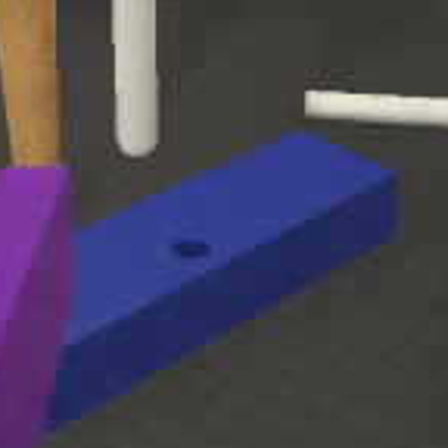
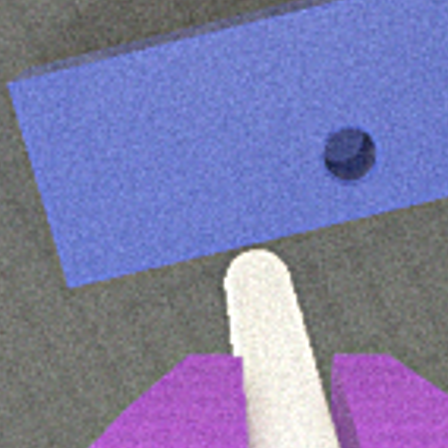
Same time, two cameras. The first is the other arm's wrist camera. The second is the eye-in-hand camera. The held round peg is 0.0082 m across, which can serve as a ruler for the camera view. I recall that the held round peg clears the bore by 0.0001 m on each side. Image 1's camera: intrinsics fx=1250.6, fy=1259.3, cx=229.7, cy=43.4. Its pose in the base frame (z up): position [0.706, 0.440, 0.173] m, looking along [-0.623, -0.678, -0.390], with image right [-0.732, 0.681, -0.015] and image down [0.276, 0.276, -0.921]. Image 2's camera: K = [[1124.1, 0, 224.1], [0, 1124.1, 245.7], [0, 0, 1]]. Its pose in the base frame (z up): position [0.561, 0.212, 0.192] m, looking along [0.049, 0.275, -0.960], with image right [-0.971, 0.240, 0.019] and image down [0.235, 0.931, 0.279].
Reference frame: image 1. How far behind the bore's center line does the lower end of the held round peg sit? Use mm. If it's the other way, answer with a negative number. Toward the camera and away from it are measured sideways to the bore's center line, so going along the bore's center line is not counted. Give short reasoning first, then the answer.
Image 1: leading end at (137, 154), bore at (191, 246)
Image 2: leading end at (255, 272), bore at (350, 155)
Let g be the gap along the axis, d the offset away from image 1's camera, and s the offset to the right in image 1
s ≈ -10.9 mm
In image 1 it looks 19.1 mm out along the axis: 0.85 g + 0.53 d + 0.01 s = 19.1
In image 2 it looks -18.7 mm across the axis (right is positive): 0.85 d + 0.53 s = -18.7
Solving: g = 32.1 mm, d = -15.2 mm
Answer: -15.2
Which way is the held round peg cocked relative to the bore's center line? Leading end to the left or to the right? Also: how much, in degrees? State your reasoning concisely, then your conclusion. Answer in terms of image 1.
Leading end at (137, 154)
30 mm back along its center line: (134, 18)
If it were straight, that would be at (131, 18)
The difference has a component of 3.1 px to the right
At about 5.07 px/mm, that's 3.1 / 5.07 = 0.6 mm
Its back end leans asin(0.6 / 30) = 1° that way, so its leading end points to the left
Answer: Left, 1°
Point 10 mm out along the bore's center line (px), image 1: (190, 207)
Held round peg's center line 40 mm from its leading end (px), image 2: (281, 398)
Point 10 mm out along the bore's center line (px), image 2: (359, 168)
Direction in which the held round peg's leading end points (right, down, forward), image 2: [-0.04, -0.29, 0.96]
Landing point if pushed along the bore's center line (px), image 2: (246, 211)
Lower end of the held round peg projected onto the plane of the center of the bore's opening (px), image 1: (144, 286)
